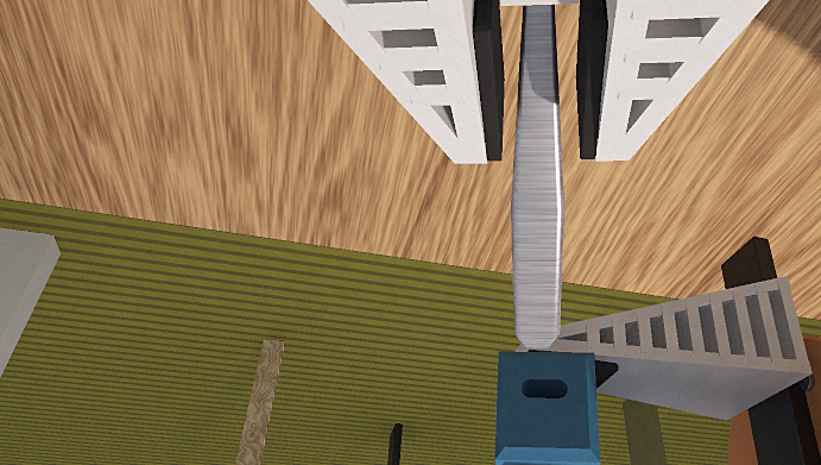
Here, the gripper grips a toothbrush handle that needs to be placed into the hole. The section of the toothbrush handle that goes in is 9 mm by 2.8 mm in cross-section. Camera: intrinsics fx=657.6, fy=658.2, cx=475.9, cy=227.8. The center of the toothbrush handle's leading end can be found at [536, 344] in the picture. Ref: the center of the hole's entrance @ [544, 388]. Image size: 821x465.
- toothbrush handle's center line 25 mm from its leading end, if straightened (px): [535, 283]
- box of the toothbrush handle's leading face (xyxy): [523, 341, 550, 348]
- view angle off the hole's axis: 21°
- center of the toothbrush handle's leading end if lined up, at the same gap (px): [544, 346]
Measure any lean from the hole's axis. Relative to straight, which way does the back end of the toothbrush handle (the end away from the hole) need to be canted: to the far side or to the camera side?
Camera side
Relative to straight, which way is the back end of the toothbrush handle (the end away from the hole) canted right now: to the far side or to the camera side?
Far side
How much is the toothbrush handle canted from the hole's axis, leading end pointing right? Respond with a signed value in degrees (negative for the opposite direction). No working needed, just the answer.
-1
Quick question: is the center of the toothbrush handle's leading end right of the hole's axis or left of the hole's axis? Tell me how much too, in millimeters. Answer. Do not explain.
left, 1.5 mm
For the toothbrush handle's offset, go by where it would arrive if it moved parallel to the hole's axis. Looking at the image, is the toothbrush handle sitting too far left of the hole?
Yes
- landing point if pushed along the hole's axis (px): [537, 386]
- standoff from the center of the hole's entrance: 23.1 mm
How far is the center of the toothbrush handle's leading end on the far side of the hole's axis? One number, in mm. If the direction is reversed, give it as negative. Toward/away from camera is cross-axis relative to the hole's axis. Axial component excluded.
0.4
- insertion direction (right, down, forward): [0.09, 0.57, 0.82]
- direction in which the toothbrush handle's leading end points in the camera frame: [0.06, 0.76, 0.65]
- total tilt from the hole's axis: 15°
